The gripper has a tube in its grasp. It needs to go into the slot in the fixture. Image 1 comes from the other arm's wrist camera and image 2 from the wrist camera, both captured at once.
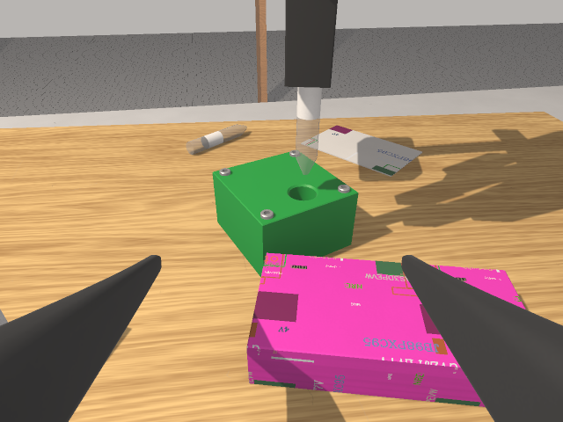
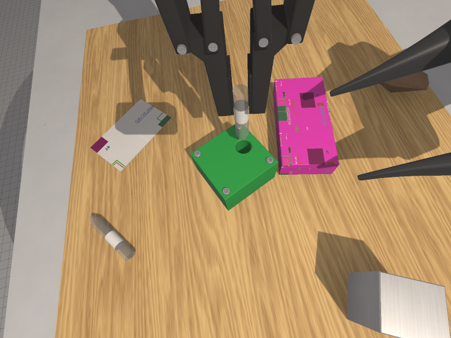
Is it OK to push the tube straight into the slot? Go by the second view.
Yes. It's lined up and straight, so push it straight in.
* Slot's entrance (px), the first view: (302, 192)
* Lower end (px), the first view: (305, 173)
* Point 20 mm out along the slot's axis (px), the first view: (304, 157)
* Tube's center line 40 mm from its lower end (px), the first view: (309, 95)
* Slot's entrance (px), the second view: (243, 146)
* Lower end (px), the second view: (242, 139)
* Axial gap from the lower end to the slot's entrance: 10.7 mm
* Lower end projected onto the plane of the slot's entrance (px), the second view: (242, 145)
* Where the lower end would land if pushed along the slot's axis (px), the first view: (304, 191)
